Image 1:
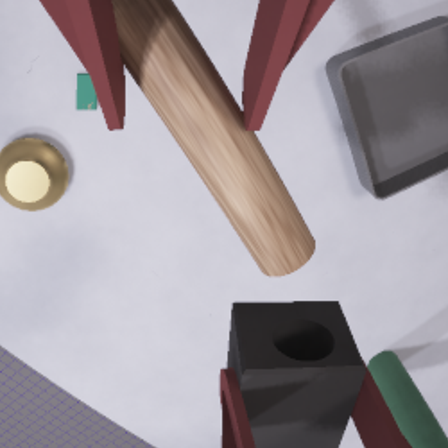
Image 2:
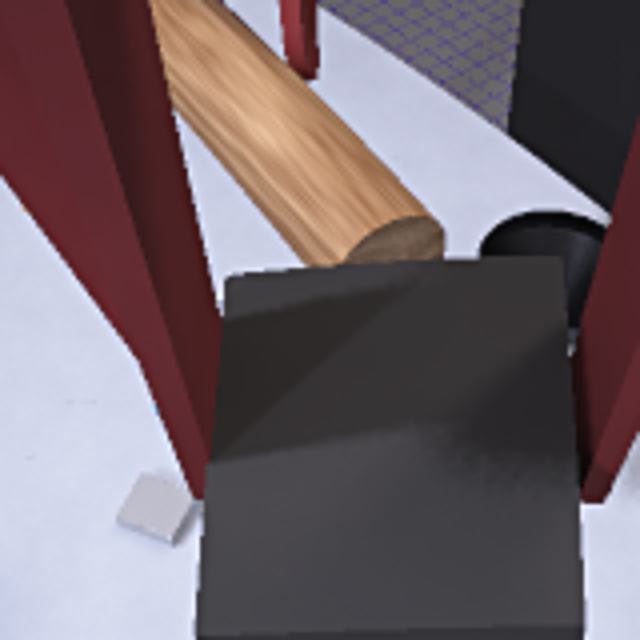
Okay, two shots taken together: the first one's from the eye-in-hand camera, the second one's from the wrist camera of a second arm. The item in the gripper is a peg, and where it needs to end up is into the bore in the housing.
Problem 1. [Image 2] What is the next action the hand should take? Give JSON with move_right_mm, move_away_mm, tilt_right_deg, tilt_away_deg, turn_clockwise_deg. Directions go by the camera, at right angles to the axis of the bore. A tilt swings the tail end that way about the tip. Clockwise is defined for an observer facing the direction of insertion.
{"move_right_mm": 4.2, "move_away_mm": -17.5, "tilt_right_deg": 32, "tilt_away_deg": -3, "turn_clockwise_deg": 0}
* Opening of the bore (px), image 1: (303, 339)
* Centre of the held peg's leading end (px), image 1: (287, 254)
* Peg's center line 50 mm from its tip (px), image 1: (216, 137)
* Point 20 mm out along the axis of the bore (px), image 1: (312, 293)
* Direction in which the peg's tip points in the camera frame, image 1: [0.53, 0.71, 0.46]
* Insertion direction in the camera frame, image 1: [0.00, 0.85, 0.52]
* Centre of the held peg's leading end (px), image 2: (390, 266)
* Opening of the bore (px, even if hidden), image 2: (417, 323)
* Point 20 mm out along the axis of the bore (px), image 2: (417, 218)
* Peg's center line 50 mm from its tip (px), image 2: (249, 107)
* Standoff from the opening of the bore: 24.6 mm
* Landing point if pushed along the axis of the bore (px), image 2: (388, 389)
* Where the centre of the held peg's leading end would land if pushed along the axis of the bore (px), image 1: (279, 309)

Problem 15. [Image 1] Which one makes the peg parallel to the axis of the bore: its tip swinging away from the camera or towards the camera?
Towards

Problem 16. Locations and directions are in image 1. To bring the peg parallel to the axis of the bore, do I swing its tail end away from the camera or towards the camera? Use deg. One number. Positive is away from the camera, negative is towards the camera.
11

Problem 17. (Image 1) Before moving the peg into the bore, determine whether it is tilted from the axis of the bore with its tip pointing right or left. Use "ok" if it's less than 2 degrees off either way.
Right

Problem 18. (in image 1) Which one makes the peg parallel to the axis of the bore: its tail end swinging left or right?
Right
